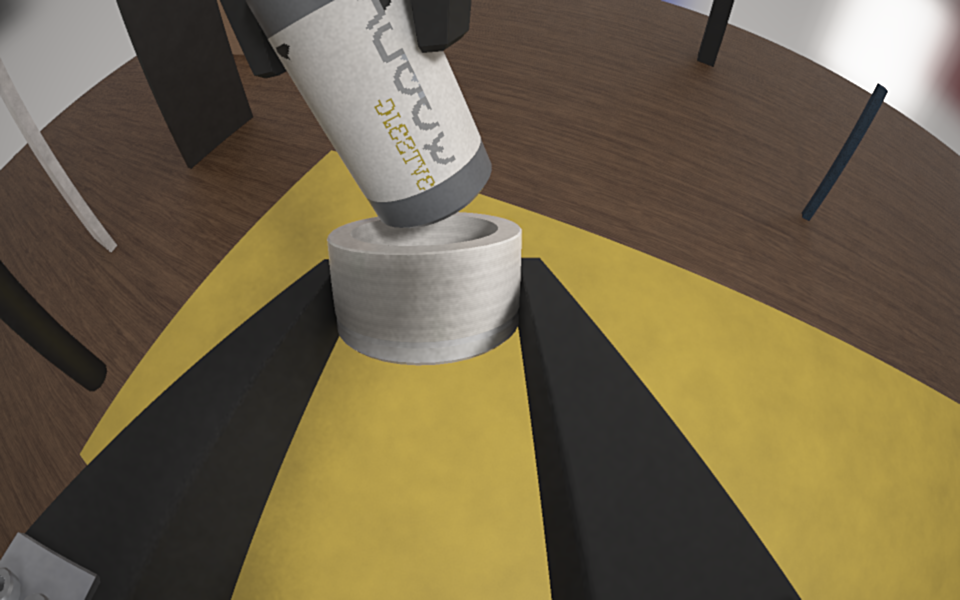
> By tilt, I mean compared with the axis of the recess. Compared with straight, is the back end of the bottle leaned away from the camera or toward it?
Toward the camera
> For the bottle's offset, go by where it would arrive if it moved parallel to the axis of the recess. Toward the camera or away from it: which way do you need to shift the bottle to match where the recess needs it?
Toward
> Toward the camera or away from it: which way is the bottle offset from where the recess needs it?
Away
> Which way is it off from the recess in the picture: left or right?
Right
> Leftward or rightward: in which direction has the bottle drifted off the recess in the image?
Rightward
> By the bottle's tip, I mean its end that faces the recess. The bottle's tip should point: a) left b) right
a
